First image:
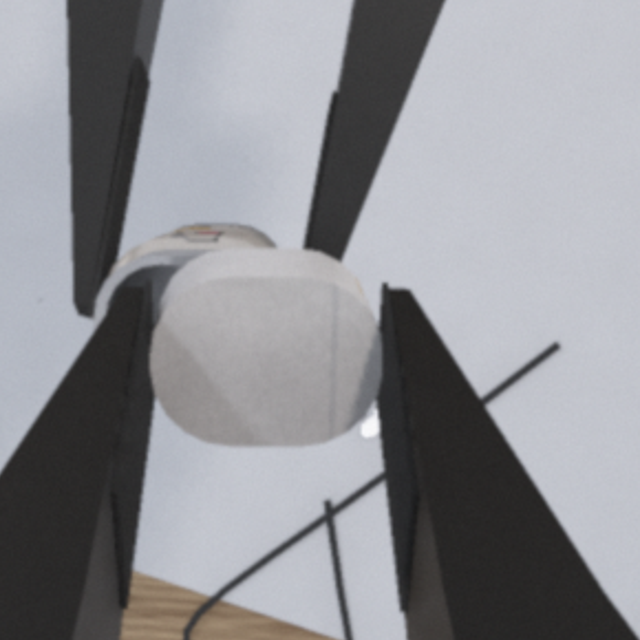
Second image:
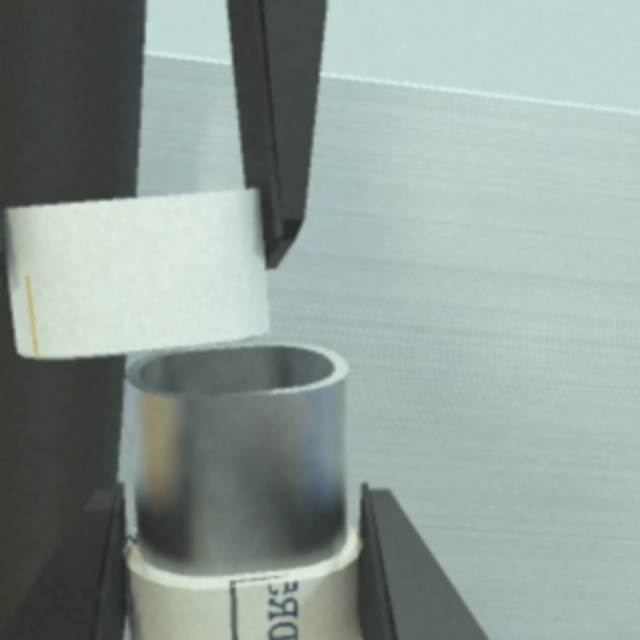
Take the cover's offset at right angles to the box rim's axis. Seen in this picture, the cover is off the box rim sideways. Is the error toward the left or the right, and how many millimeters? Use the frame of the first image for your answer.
Toward the right, 11.3 mm
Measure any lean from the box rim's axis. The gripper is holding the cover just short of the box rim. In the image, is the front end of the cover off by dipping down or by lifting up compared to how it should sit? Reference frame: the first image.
up
